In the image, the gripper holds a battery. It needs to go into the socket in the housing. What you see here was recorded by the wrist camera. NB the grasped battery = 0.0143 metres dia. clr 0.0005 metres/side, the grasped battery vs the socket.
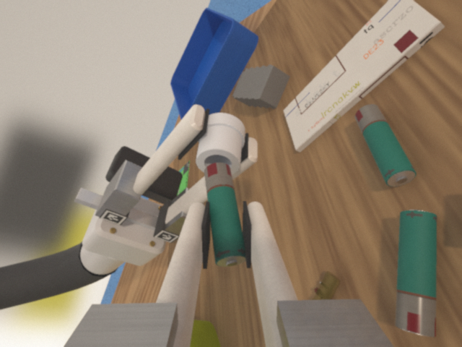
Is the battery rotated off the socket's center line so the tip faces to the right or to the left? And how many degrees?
left, 13°
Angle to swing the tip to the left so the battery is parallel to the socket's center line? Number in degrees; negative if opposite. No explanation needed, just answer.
-13
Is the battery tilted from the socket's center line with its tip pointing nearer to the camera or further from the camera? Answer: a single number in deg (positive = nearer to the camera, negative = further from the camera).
1
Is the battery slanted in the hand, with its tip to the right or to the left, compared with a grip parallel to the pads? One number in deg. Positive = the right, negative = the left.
-8
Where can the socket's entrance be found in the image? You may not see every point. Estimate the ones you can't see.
(218, 164)
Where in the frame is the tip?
(217, 170)
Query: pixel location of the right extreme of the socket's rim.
(231, 165)
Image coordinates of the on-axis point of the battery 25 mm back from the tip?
(223, 211)
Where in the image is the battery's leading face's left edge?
(204, 170)
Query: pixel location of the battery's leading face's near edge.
(218, 161)
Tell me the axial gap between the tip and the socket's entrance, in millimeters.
4 mm
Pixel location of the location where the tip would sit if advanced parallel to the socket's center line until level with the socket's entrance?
(218, 164)
